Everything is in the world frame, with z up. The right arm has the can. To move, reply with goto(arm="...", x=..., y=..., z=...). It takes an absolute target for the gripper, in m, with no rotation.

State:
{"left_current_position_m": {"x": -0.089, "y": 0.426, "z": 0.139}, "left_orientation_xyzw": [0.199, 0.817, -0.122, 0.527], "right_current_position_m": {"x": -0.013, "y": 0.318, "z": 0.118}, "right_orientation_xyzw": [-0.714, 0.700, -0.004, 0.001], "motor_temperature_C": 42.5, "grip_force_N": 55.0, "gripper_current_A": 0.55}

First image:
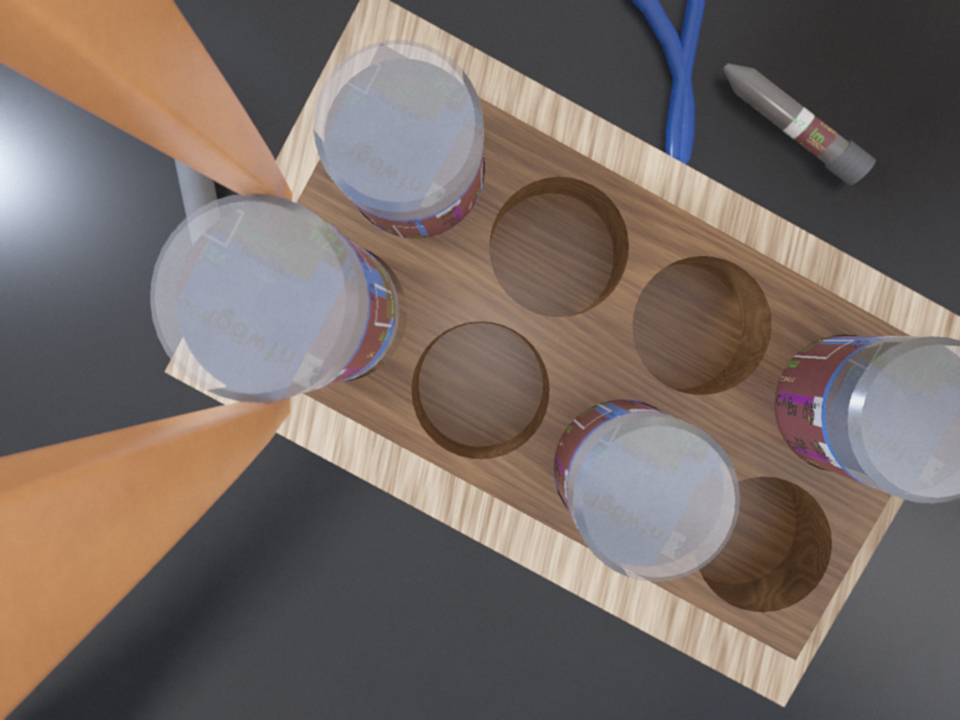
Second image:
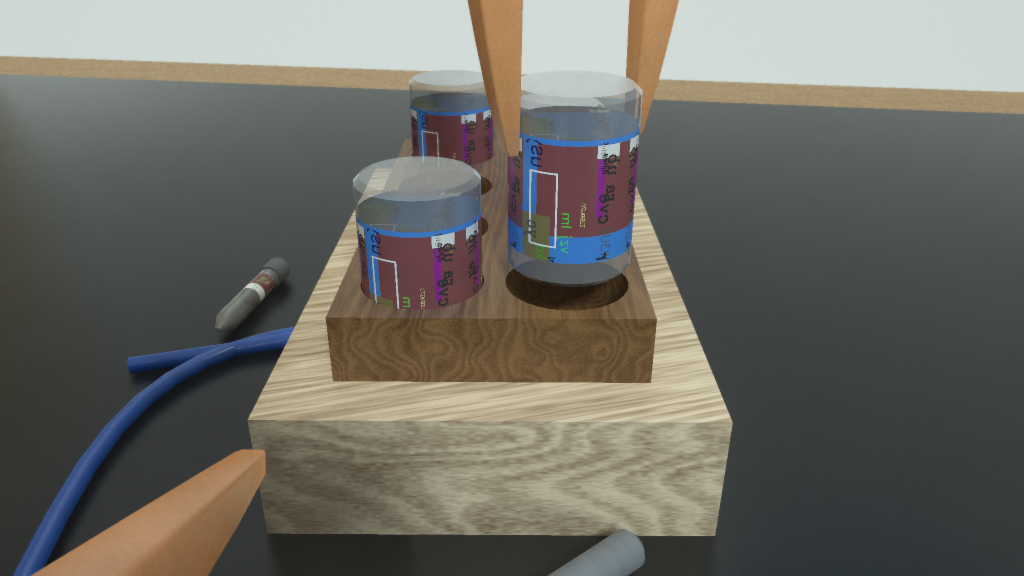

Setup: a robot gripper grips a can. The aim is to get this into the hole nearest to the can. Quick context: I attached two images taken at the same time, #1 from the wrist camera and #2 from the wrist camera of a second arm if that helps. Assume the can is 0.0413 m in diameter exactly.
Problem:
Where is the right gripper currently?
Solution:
{"x": -0.013, "y": 0.318, "z": 0.118}
